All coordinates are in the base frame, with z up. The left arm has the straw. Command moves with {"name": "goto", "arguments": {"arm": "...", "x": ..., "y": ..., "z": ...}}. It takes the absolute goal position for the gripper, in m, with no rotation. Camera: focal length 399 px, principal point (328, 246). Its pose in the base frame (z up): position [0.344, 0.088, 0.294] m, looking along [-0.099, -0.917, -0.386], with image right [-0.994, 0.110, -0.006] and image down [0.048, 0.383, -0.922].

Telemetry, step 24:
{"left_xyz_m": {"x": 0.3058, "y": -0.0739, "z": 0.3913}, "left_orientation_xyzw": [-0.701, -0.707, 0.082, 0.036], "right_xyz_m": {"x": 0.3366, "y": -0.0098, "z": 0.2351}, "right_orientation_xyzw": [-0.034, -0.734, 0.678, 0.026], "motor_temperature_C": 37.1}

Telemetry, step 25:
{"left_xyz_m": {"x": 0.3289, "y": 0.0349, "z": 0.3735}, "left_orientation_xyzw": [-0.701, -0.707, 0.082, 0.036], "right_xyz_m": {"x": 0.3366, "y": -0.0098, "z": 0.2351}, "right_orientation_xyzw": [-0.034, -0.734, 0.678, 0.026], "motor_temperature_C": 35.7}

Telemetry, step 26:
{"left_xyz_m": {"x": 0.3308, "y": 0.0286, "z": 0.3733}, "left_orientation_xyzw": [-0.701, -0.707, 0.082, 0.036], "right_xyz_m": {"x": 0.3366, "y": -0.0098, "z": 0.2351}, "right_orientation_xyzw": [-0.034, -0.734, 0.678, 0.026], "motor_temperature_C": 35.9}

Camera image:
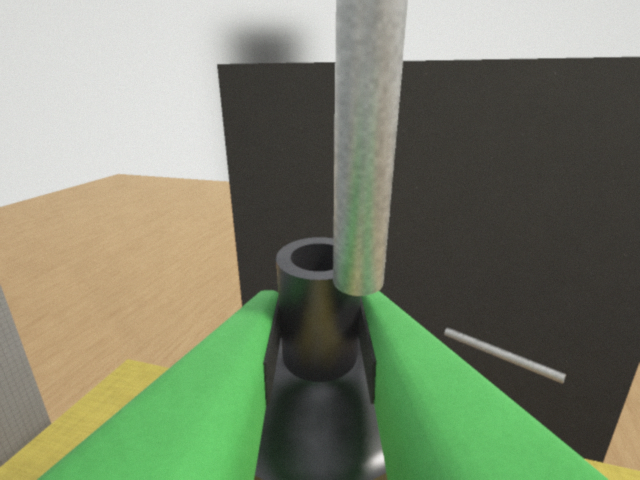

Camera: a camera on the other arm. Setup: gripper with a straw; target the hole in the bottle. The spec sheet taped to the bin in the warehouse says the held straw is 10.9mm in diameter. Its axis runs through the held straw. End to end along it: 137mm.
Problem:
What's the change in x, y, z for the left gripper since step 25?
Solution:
{"x": 0.0019, "y": -0.0063, "z": -0.0002}
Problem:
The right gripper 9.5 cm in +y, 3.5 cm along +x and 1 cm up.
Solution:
{"name": "goto", "arguments": {"arm": "right", "x": 0.3716, "y": 0.0852, "z": 0.2451}}
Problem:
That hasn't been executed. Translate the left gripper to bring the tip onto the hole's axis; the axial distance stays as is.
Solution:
{"name": "goto", "arguments": {"arm": "left", "x": 0.3382, "y": 0.0165, "z": 0.3744}}
